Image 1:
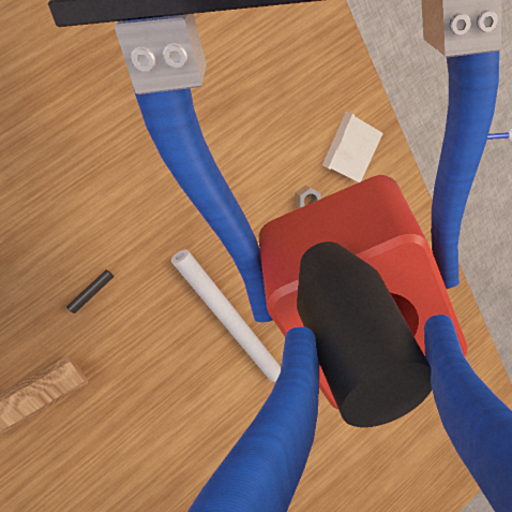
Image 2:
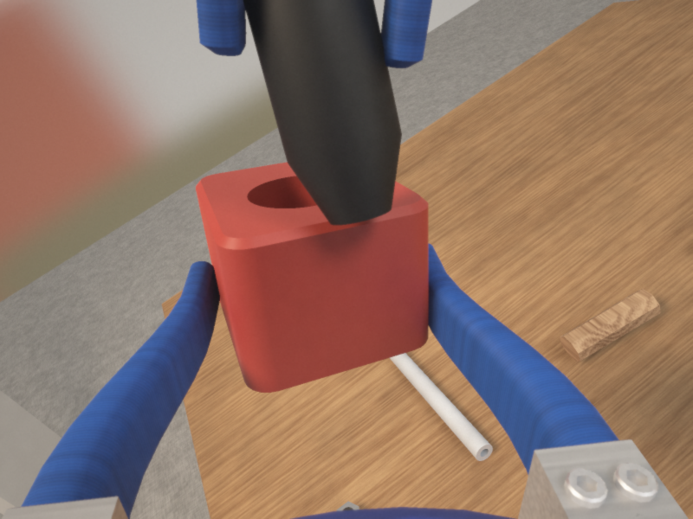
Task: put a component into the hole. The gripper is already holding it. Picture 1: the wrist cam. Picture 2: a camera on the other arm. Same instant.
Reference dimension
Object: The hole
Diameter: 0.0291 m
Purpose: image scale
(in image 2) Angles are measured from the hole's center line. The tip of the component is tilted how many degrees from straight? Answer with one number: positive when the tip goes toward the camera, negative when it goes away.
+11°
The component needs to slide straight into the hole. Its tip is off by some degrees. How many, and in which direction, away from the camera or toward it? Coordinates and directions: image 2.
11 degrees, toward the camera.
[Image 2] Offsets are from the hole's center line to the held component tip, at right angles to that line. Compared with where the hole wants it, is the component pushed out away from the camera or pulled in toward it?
Pulled in
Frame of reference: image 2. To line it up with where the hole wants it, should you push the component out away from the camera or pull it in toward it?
Push out
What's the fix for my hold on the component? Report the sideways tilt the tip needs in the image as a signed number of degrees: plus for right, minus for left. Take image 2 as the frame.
-9°
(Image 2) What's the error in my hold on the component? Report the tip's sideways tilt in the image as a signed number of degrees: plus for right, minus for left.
9°
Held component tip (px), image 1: (323, 260)
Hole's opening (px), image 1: (376, 328)
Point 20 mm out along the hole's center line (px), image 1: (389, 369)
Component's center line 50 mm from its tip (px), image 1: (388, 396)
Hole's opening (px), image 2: (299, 190)
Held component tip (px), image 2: (360, 215)
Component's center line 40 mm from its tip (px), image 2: (313, 20)
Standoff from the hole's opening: 2.9 mm
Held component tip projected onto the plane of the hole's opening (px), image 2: (361, 228)
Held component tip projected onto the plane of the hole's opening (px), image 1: (321, 254)
